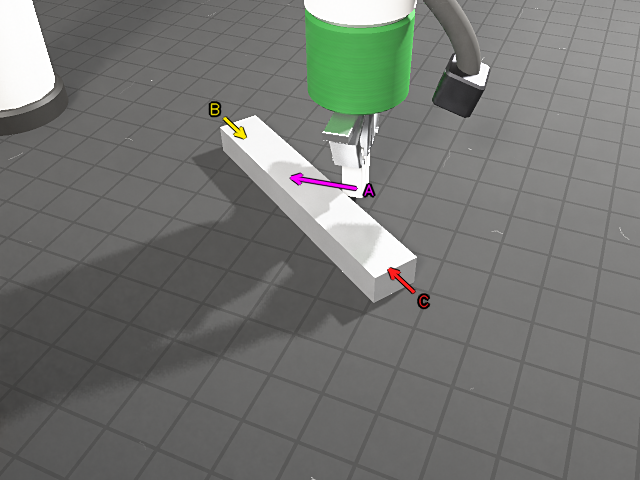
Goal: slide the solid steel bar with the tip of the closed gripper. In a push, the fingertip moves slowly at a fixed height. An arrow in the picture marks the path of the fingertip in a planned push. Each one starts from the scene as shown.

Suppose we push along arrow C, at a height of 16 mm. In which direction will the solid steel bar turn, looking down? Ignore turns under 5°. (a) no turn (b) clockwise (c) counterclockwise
a

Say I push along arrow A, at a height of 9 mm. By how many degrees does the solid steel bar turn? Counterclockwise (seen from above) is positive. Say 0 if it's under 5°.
11

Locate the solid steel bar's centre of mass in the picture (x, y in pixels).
[306, 196]
